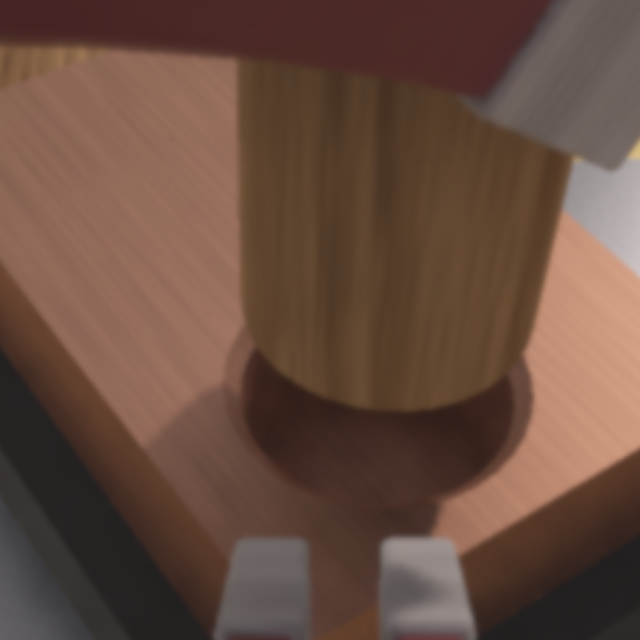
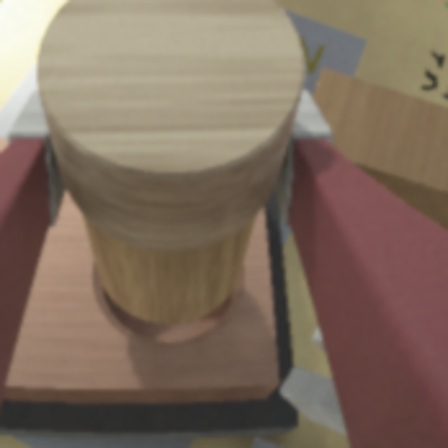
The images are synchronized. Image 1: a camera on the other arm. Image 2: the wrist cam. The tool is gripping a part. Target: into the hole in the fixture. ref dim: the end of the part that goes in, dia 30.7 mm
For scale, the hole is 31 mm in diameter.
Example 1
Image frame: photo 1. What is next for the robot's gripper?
It's lined up and straight, so guide it straight in.
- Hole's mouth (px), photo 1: (378, 382)
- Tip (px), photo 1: (388, 296)
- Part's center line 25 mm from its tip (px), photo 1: (409, 99)
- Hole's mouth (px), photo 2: (168, 274)
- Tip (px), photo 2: (169, 254)
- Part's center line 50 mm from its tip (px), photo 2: (169, 134)
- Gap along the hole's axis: 13.7 mm
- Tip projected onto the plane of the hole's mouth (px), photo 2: (169, 274)
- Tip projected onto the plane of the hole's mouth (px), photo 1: (379, 382)
